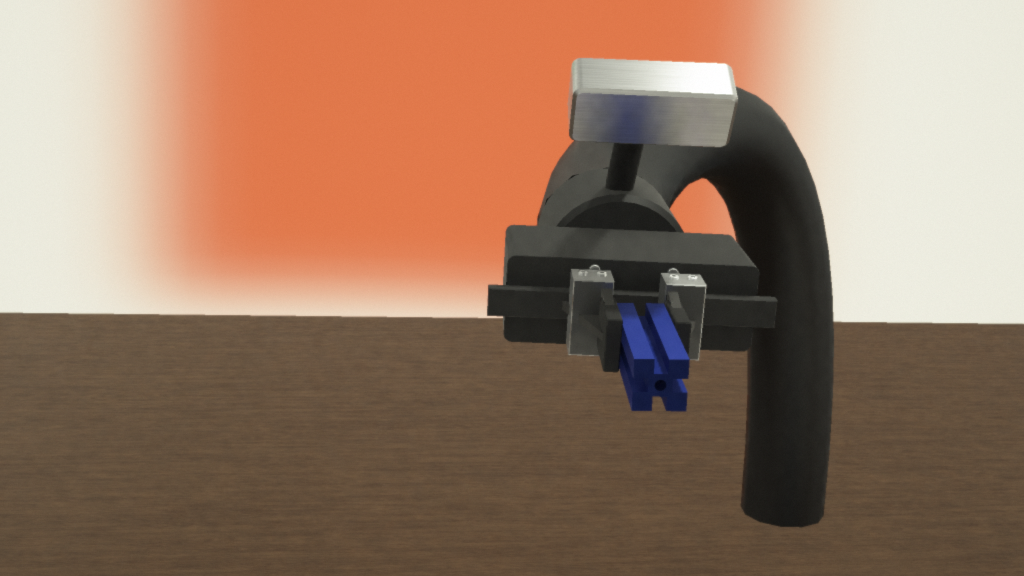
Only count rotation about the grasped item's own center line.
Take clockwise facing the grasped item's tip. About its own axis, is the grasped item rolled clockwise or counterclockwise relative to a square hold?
Counterclockwise
